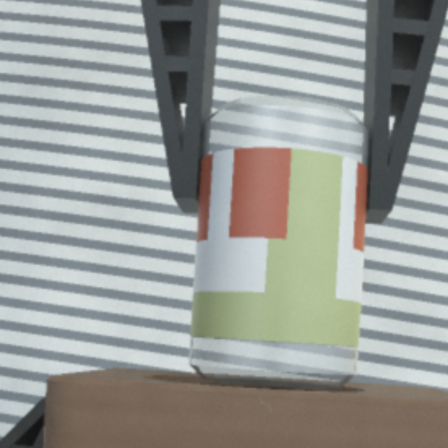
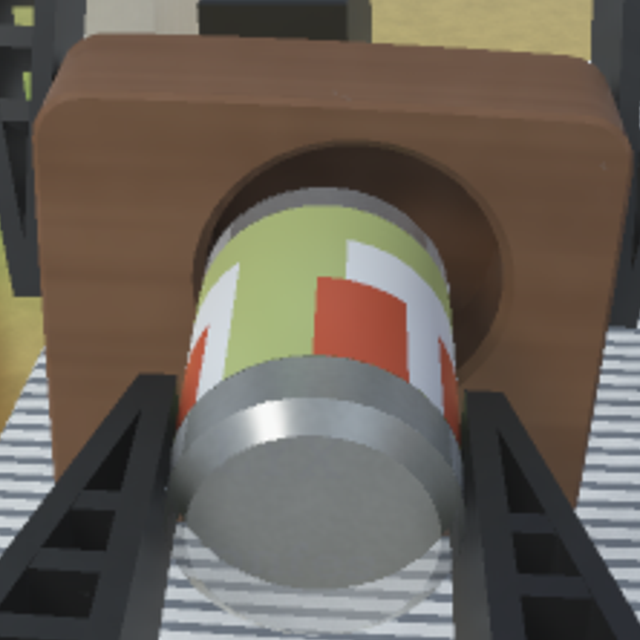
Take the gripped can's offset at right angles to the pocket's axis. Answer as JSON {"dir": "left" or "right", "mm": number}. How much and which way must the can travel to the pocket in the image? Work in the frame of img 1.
{"dir": "left", "mm": 2.7}

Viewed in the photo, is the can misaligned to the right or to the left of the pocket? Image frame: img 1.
Right
